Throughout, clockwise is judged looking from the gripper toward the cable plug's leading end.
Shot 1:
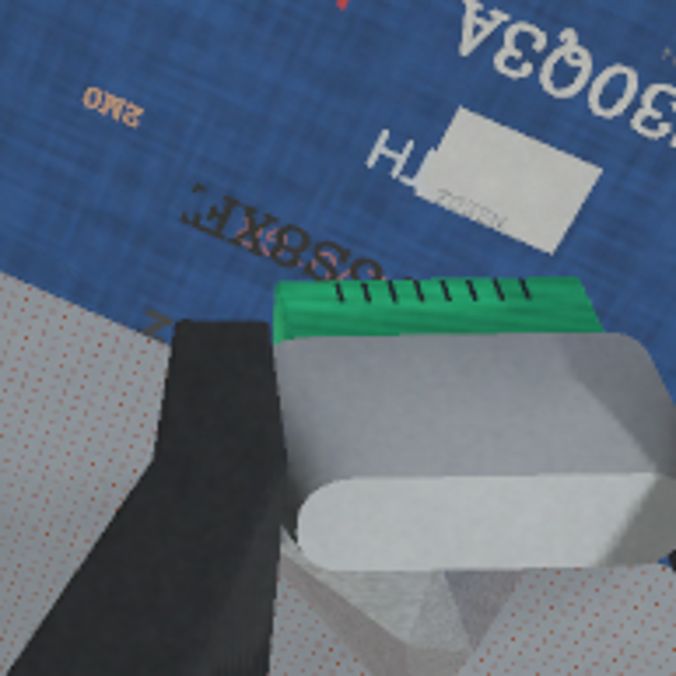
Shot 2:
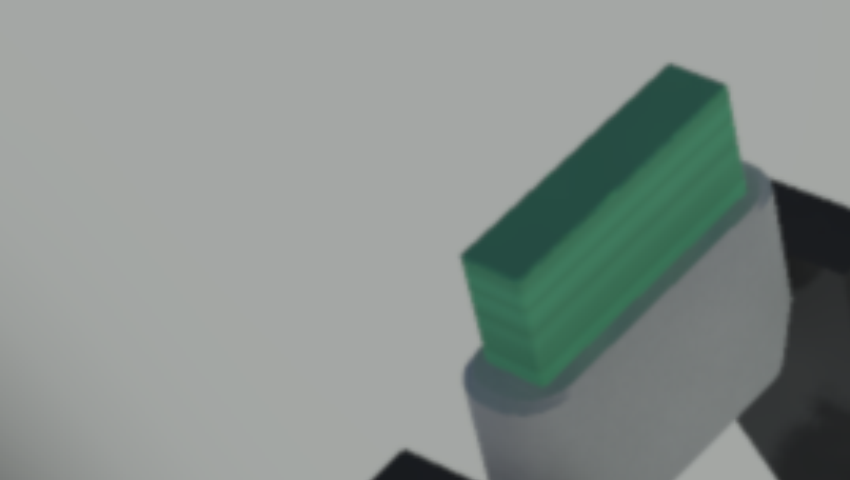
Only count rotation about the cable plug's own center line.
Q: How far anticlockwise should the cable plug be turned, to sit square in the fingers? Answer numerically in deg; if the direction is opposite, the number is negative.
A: -2
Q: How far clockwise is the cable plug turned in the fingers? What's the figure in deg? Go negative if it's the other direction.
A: -2
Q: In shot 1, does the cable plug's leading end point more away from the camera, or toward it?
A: away
